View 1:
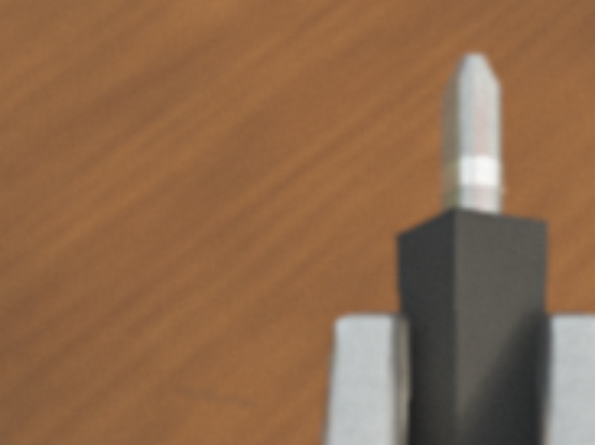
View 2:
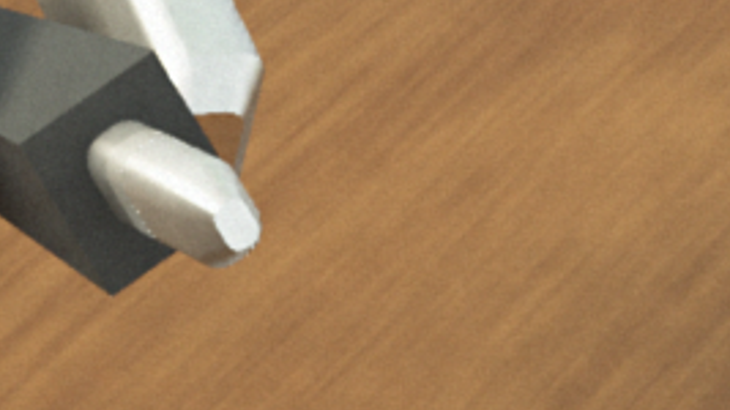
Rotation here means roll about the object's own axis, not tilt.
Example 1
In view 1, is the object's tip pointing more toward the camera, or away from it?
away
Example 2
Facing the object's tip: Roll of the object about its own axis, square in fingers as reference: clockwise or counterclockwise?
counterclockwise
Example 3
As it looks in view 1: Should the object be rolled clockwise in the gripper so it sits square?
no
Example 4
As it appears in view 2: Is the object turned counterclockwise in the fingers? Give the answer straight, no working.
yes
